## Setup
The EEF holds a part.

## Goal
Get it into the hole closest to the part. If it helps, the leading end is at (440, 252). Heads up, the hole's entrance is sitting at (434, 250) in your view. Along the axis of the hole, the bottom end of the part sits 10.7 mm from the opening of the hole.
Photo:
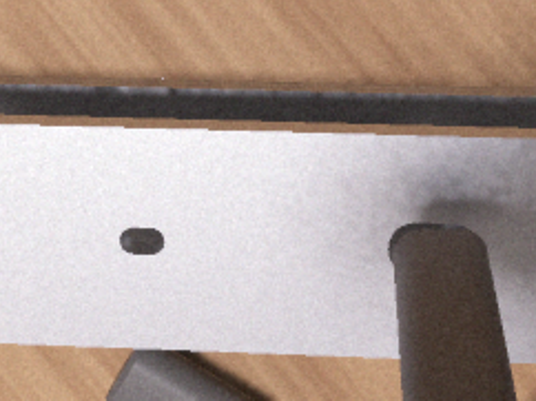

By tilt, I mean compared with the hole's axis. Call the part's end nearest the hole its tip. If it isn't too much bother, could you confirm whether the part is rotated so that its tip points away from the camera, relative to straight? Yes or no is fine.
No

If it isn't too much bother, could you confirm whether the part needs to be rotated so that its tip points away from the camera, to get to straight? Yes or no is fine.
Yes

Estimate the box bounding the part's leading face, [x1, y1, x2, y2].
[399, 232, 480, 272]

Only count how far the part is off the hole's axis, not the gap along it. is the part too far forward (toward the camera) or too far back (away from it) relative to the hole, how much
too far forward, 4.7 mm

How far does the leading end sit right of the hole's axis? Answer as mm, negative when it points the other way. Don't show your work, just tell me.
0.8

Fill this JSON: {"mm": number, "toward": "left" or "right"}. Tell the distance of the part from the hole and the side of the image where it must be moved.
{"mm": 0.8, "toward": "left"}
